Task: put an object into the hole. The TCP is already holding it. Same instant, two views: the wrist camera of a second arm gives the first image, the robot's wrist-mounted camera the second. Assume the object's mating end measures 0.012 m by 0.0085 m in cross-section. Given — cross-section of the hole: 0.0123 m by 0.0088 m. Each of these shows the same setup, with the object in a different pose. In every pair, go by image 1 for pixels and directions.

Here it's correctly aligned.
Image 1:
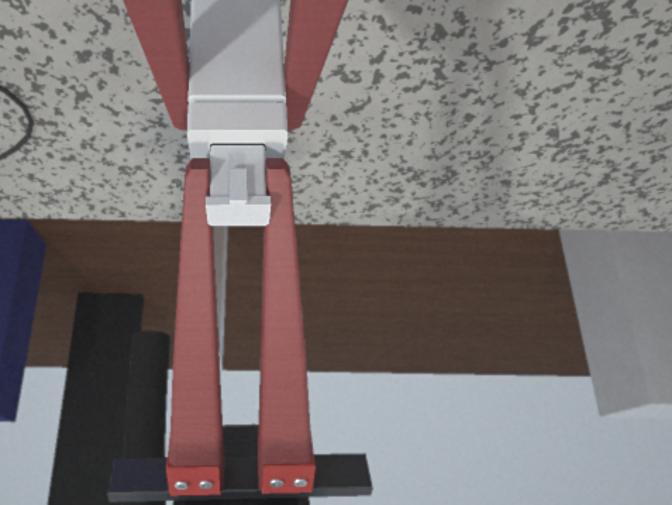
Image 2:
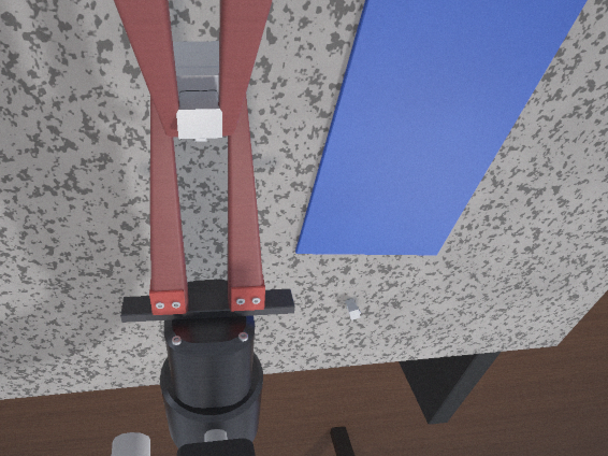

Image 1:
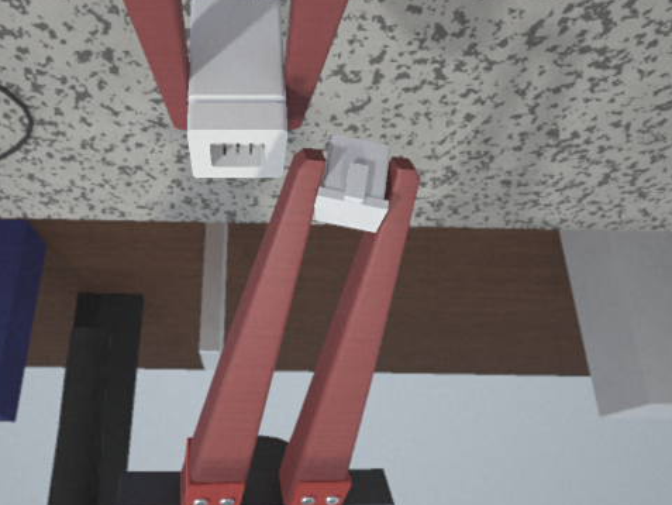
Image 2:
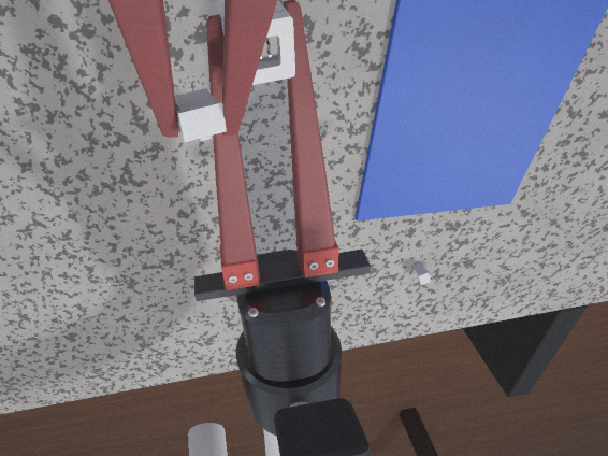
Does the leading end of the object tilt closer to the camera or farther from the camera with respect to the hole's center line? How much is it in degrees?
Farther, 2°
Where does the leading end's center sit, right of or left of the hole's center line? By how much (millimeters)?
Right, 25.7 mm
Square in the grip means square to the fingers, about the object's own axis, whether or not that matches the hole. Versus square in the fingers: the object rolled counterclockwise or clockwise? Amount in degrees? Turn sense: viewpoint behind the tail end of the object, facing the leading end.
Counterclockwise, 8°
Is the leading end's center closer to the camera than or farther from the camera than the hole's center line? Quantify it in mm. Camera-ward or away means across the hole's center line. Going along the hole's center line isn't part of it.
Closer, 6.2 mm
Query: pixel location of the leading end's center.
(357, 151)
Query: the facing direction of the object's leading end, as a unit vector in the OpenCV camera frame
[0.20, -0.91, 0.37]

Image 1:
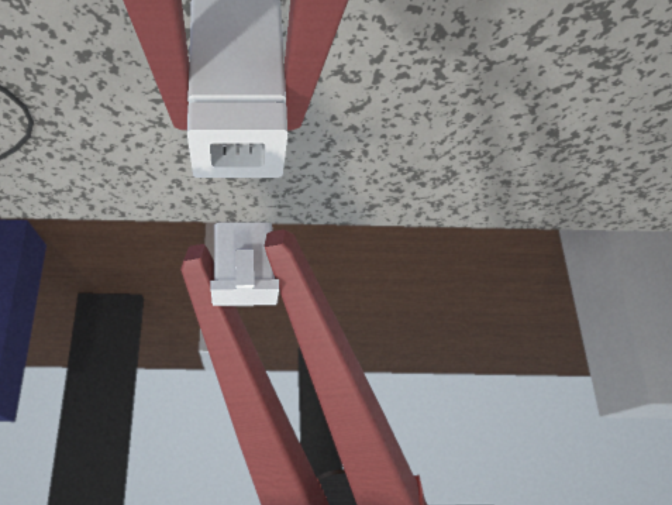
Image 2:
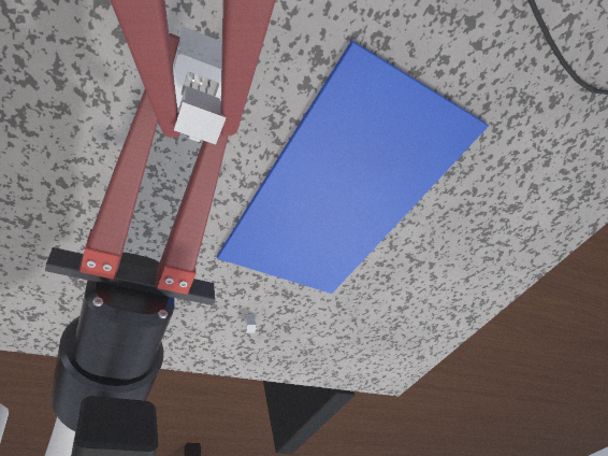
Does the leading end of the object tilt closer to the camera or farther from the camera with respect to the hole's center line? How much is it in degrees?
0°
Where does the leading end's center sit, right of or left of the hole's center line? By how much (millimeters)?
Right, 1.0 mm
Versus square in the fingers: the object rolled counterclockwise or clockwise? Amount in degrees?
Clockwise, 21°
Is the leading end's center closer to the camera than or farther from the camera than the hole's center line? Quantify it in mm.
Farther, 1.4 mm
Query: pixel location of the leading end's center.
(243, 231)
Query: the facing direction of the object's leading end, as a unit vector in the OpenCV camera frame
[-0.03, -0.93, 0.37]

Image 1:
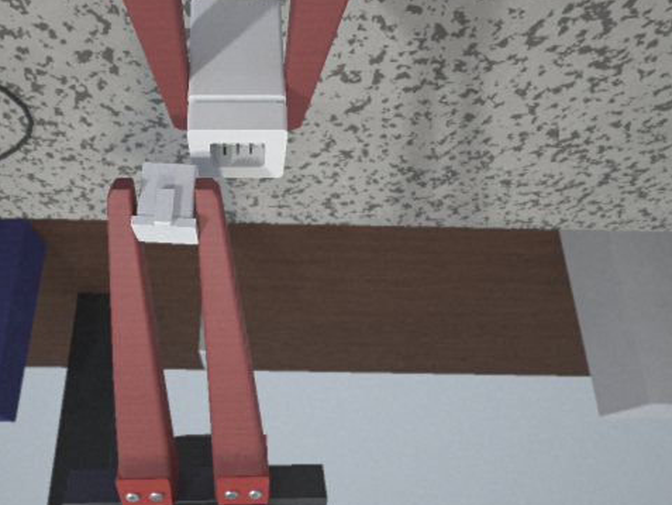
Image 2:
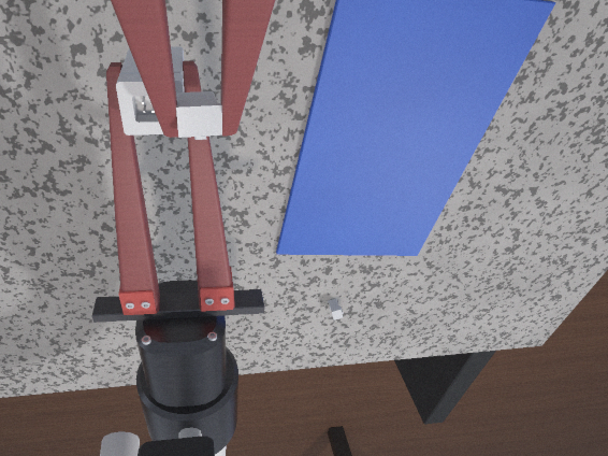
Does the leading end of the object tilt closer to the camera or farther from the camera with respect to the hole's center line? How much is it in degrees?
Closer, 4°
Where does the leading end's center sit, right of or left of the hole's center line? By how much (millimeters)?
Left, 14.6 mm
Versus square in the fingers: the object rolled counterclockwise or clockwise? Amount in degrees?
0°
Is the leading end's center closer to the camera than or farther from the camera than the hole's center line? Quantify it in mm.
Farther, 3.2 mm
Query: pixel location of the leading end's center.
(172, 172)
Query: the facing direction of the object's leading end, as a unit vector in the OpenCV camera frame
[0.05, -0.95, 0.30]

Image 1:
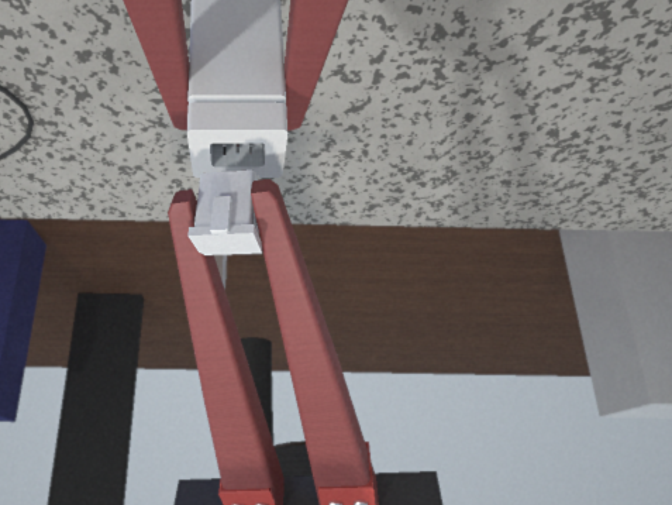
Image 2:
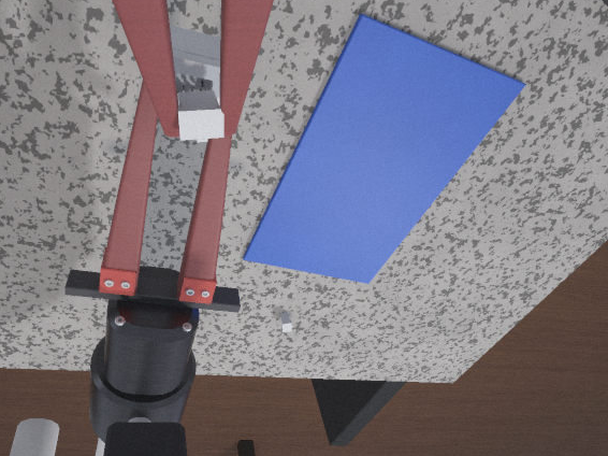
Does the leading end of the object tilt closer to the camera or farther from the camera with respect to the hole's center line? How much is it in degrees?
0°
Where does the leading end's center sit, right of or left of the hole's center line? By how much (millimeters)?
Left, 1.4 mm
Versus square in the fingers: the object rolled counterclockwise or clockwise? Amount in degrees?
0°
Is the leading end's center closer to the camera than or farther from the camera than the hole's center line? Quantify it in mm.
Closer, 1.3 mm
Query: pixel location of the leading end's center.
(231, 181)
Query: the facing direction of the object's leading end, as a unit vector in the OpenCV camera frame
[0.06, -0.93, 0.37]

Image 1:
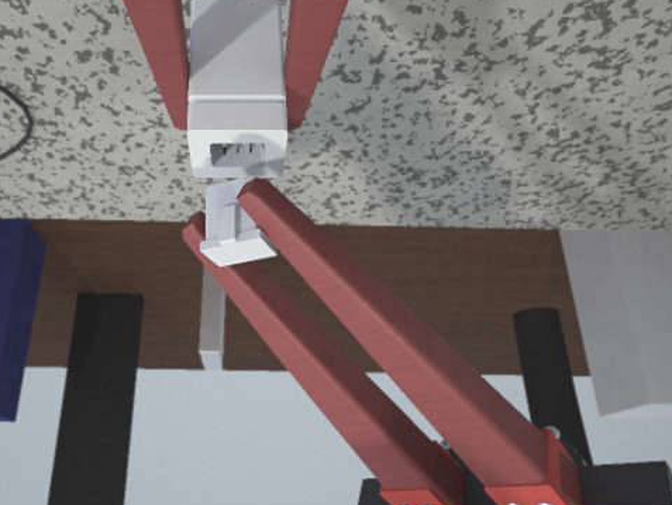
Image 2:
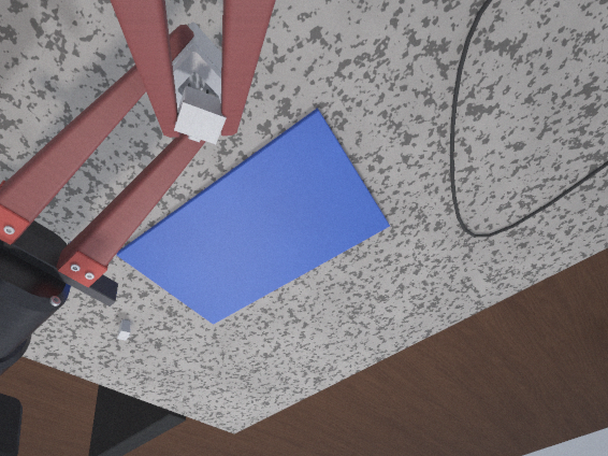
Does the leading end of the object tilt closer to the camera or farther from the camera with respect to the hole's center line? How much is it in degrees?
0°
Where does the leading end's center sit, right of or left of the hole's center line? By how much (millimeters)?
0.0 mm
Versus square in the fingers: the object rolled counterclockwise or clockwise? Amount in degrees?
Clockwise, 22°
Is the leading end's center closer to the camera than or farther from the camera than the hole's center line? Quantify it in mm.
0.0 mm
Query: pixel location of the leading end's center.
(238, 189)
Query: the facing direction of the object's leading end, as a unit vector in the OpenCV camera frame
[-0.02, -0.93, 0.37]
